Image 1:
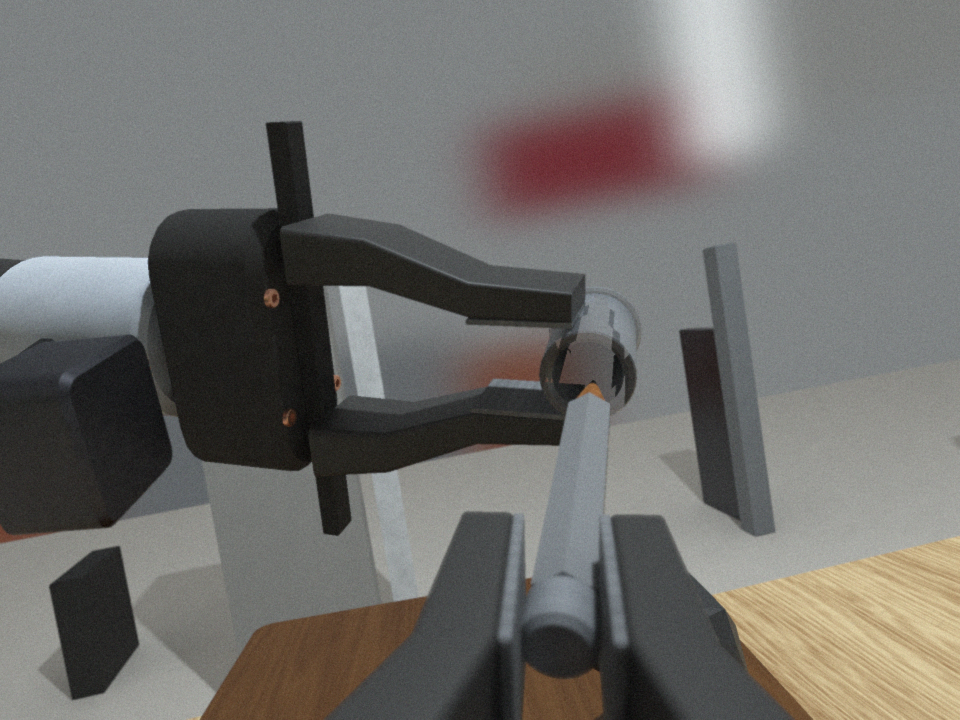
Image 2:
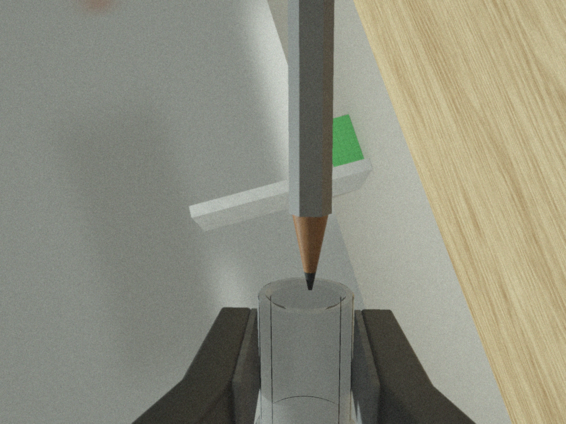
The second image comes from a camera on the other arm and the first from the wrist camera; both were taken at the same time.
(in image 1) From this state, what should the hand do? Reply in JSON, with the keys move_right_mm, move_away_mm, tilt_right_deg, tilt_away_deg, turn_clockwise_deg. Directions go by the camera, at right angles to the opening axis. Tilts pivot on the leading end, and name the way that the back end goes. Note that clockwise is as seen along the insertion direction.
{"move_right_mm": -1.6, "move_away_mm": -0.9, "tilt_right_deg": 0, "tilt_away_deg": 0, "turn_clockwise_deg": 0}
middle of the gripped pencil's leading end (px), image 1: (593, 382)
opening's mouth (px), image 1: (587, 377)
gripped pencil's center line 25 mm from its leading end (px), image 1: (587, 426)
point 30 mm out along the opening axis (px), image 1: (578, 431)
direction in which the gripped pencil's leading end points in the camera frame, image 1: [0.20, -0.33, 0.92]
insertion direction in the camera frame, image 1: [0.20, -0.33, 0.92]
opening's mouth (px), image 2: (305, 292)
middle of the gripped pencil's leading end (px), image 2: (310, 289)
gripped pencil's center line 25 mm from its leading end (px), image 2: (310, 186)
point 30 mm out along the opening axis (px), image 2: (305, 166)
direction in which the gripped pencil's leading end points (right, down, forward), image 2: [0.01, 0.98, 0.17]
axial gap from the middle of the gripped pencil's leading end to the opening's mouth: 0.2 mm
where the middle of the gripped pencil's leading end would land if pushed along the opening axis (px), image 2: (310, 290)
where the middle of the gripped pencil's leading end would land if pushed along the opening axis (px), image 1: (593, 381)
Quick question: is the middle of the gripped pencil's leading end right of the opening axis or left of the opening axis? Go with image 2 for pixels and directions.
right
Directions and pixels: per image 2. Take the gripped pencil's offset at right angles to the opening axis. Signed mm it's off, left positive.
-1.1 mm
